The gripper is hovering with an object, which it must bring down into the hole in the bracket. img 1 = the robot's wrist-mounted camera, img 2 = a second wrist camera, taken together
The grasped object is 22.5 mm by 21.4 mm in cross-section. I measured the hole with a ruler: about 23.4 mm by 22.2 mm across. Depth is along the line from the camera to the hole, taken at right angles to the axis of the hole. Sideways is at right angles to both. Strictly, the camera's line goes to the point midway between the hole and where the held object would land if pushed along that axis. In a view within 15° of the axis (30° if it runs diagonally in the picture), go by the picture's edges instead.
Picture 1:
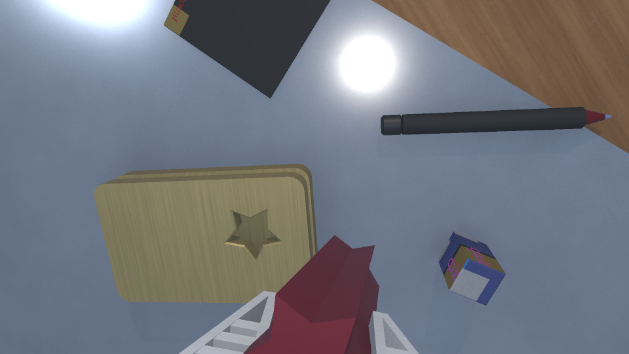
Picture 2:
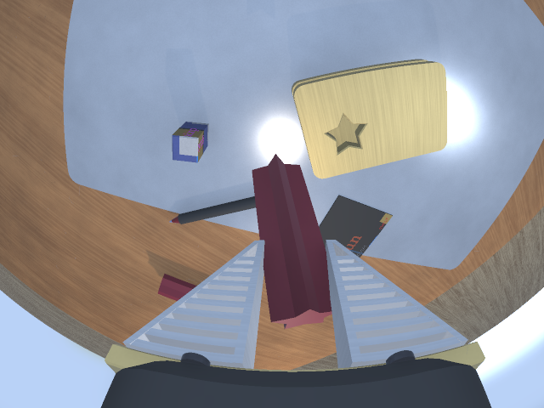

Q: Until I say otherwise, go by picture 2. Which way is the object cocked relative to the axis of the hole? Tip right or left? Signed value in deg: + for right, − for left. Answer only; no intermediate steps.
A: -1

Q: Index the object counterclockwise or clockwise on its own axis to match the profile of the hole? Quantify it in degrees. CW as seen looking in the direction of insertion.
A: counterclockwise, 14°

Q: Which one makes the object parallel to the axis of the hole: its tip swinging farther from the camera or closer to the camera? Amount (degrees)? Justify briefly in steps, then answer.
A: Tip at (276, 173)
50 mm back along its center line: (296, 269)
If it were straight, that would be at (278, 249)
The difference has a component of 30.0 px farther from the camera
At about 2.15 px/mm, that's 30.0 / 2.15 = 14.0 mm
Its back end leans asin(14.0 / 50) = 16° that way, so its tip points closer to the camera
Answer: farther, 16°

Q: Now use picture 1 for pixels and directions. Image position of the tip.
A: (348, 267)

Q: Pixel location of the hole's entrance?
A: (251, 233)

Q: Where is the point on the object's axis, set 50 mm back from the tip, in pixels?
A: (322, 320)

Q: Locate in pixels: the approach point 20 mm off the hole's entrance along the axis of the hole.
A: (236, 256)

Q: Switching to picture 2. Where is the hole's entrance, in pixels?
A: (347, 135)

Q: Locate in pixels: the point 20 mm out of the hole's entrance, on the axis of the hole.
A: (357, 148)

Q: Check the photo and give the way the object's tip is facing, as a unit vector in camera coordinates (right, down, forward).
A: [-0.14, -0.74, 0.66]

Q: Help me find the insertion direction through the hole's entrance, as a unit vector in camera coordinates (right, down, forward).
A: [-0.02, -0.55, 0.83]

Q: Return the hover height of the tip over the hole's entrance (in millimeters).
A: 26.5 mm

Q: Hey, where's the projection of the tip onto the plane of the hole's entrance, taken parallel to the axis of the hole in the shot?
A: (275, 151)

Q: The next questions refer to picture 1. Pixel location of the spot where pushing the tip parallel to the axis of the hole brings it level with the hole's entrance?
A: (351, 234)

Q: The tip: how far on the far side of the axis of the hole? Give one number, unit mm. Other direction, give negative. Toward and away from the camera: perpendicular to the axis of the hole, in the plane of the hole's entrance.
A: -16.2

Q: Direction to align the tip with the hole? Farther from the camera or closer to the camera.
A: farther
